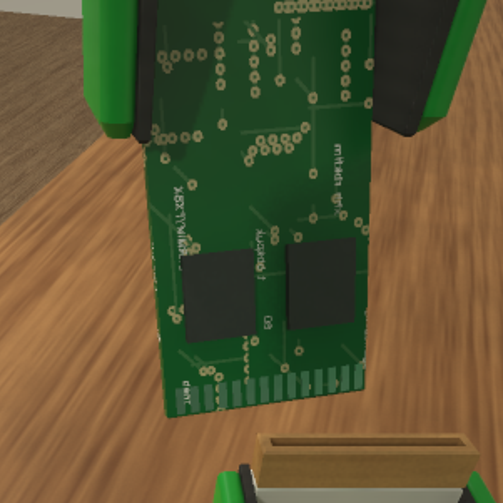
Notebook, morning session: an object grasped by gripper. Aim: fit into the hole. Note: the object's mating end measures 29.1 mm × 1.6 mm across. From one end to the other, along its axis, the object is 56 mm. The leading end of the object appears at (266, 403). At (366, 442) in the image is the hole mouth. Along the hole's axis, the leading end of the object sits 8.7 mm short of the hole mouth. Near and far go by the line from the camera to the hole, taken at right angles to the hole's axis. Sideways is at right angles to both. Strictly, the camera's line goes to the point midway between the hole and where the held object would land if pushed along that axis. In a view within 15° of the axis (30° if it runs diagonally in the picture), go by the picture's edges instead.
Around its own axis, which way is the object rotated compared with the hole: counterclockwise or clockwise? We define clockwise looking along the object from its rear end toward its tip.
Counterclockwise
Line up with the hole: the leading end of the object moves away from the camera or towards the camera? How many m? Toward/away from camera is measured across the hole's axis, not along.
Away, 0.009 m
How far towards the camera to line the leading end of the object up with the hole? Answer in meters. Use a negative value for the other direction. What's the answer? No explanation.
-0.009
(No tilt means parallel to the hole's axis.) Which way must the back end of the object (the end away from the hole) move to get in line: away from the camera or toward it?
Toward it
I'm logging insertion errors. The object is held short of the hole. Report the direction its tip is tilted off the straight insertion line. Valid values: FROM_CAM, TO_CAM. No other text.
TO_CAM
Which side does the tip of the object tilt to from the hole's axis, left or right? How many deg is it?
Right, 13 degrees
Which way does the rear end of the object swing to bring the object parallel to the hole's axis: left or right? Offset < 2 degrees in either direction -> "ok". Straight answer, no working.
Right
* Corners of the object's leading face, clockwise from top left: (164, 416), (358, 388), (365, 390), (167, 419)
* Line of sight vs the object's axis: 76 degrees
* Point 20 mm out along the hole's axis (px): (405, 321)
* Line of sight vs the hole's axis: 57 degrees
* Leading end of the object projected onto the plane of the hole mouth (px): (257, 452)
